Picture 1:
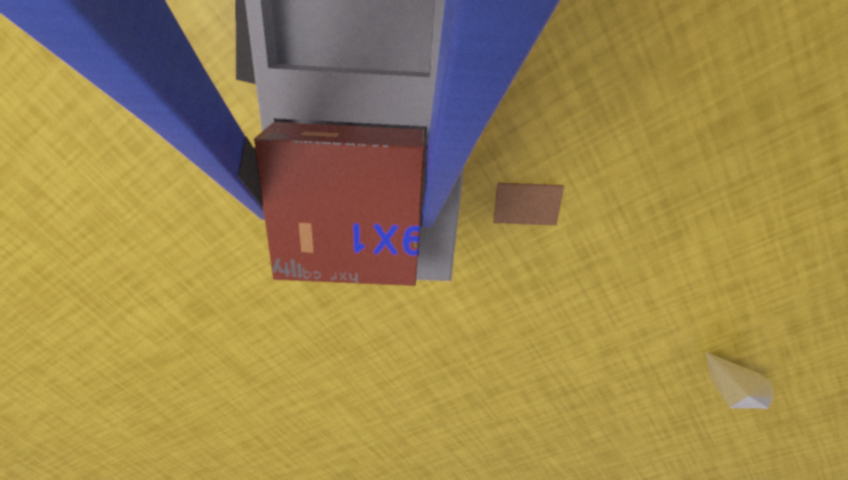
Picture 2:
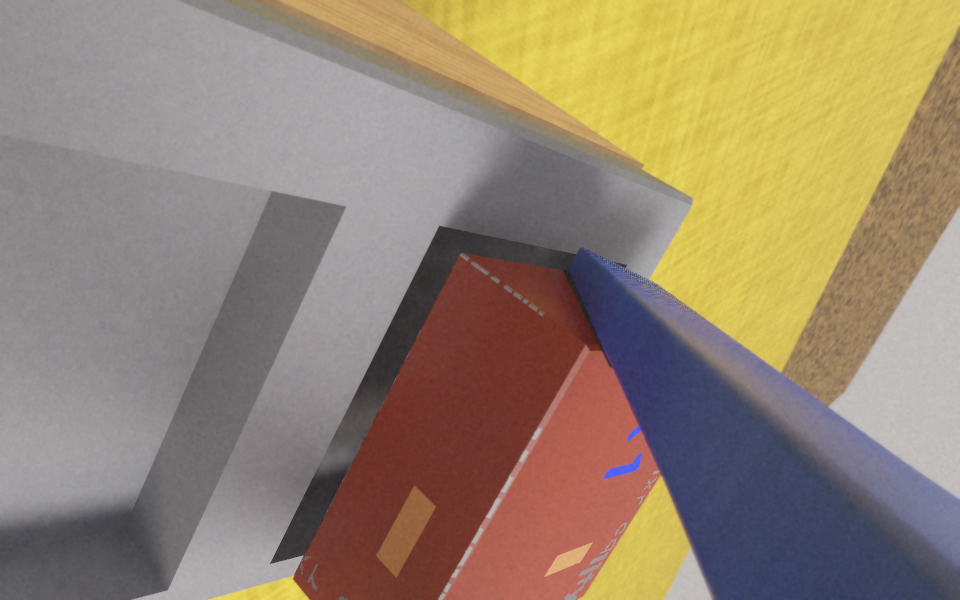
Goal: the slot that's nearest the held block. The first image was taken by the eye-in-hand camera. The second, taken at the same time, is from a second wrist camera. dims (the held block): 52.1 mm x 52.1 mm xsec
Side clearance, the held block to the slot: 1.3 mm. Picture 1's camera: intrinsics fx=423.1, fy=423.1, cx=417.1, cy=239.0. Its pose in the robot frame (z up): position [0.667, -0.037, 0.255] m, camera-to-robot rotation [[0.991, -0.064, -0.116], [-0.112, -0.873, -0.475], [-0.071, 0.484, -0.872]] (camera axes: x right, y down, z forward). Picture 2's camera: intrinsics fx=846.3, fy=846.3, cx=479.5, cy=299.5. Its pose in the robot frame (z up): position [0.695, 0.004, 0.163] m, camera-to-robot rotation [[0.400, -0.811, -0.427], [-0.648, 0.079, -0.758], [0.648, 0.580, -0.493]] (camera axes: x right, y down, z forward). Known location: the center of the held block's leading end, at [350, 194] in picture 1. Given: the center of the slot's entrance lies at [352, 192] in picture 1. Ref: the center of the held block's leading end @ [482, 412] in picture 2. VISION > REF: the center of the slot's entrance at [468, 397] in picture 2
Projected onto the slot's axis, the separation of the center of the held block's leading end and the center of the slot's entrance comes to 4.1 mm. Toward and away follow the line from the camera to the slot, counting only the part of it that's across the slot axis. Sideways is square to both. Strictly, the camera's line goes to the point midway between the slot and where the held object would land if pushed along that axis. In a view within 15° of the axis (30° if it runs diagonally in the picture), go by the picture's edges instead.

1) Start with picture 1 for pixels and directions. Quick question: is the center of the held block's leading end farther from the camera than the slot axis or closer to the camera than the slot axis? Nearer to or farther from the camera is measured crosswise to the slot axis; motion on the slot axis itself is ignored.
Closer
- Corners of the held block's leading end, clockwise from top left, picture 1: [275, 123], [422, 130], [414, 255], [289, 249]
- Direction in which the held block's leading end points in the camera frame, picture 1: [0.00, -0.49, 0.87]
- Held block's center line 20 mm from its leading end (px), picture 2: [578, 494]
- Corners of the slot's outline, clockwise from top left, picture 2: [439, 225], [627, 264], [487, 507], [269, 564]
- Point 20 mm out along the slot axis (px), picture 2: [560, 475]
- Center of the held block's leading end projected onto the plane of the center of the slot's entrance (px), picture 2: [464, 397]
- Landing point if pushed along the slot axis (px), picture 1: [352, 190]
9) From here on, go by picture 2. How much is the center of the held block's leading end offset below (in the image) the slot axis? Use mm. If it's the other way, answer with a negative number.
+0.4
